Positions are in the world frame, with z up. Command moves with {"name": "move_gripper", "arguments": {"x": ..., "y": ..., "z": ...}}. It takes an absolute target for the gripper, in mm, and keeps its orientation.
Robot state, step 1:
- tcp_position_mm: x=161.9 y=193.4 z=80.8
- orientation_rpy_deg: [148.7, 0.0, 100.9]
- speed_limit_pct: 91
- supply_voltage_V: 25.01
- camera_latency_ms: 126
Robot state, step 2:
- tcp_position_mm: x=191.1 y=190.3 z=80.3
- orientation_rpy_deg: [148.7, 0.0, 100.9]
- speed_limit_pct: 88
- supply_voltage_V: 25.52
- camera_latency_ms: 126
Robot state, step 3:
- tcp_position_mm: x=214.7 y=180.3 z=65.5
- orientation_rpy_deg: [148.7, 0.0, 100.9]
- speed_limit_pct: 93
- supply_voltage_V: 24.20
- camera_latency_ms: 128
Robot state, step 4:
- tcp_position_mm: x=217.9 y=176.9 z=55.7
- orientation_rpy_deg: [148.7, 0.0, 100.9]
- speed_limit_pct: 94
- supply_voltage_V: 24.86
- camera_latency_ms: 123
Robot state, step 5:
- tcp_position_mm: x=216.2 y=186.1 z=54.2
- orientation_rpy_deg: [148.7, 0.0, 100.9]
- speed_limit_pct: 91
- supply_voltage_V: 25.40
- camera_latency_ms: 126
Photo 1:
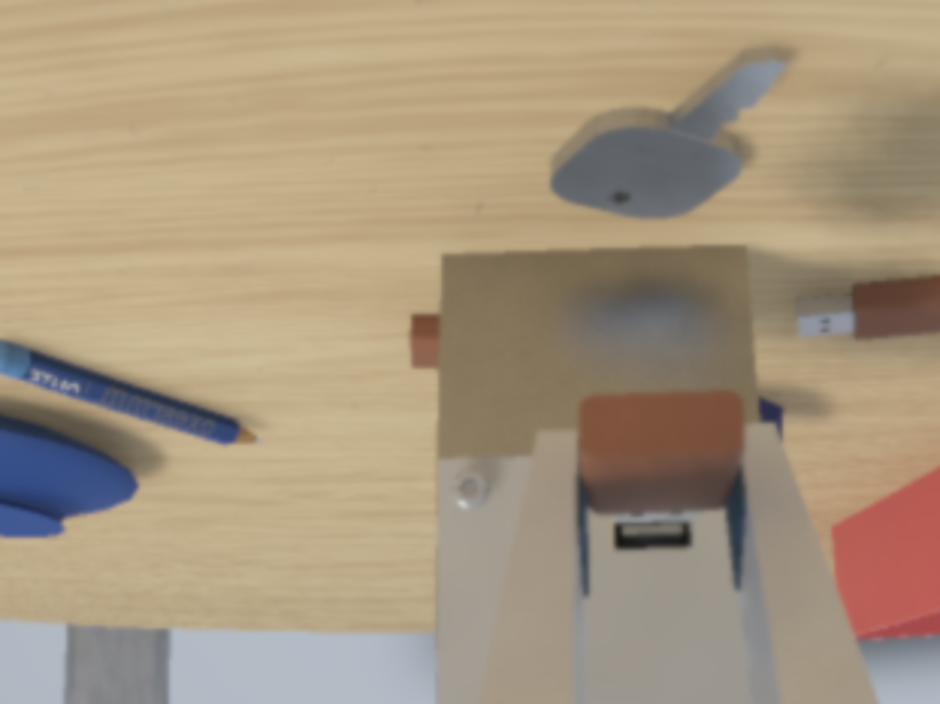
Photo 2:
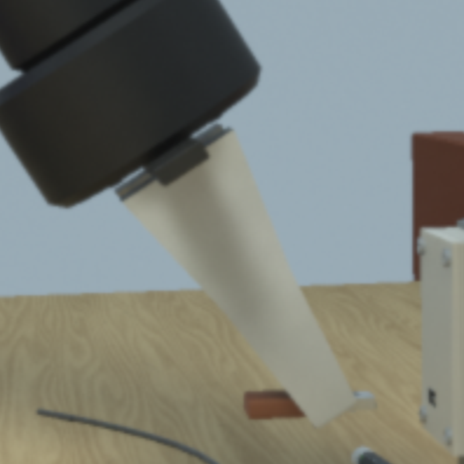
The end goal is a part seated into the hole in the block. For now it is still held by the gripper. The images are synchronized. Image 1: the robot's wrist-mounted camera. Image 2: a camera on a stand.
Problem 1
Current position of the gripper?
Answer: x=216.2 y=186.1 z=54.2
